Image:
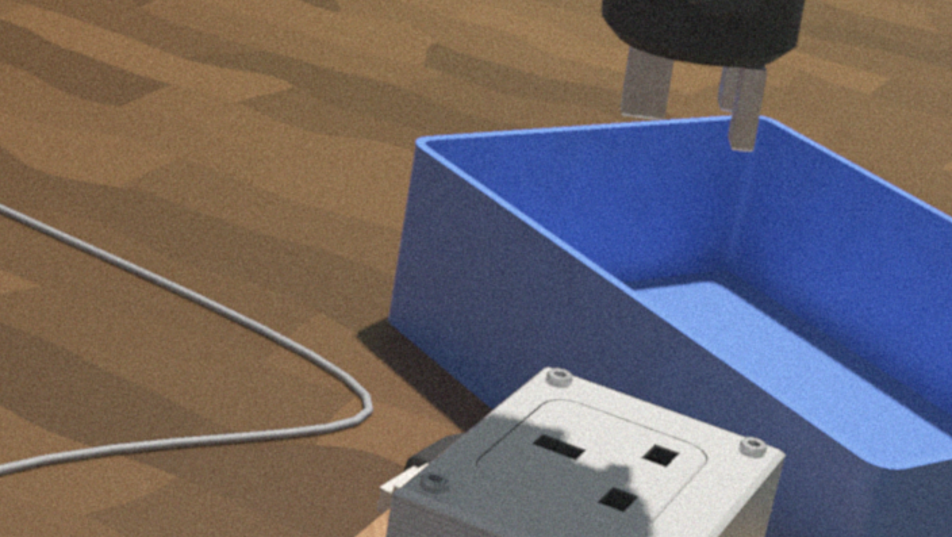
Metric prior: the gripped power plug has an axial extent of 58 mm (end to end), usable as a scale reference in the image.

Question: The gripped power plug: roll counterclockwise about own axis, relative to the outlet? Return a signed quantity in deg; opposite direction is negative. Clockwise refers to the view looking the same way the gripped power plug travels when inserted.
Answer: 25
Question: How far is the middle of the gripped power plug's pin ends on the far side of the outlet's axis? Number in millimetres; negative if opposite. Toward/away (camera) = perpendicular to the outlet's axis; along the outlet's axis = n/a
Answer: 11
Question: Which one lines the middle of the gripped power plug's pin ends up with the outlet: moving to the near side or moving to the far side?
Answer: near side
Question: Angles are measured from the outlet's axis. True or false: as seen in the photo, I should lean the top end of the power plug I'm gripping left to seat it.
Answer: False
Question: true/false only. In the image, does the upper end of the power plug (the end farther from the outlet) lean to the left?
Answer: true
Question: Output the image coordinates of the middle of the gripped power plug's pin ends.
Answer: (682, 120)
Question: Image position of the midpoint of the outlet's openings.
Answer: (594, 460)
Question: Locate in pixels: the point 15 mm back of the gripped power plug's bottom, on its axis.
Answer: (695, 40)
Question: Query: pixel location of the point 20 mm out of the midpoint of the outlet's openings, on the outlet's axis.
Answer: (614, 367)
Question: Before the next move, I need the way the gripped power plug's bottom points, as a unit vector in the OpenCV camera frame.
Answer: [-0.12, 0.90, 0.41]
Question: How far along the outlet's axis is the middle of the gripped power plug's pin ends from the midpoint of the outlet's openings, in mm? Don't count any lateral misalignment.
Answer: 66 mm
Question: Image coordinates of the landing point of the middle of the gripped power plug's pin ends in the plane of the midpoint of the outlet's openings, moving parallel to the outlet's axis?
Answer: (614, 437)
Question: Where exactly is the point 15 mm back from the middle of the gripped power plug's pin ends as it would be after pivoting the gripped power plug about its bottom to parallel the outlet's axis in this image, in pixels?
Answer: (699, 41)
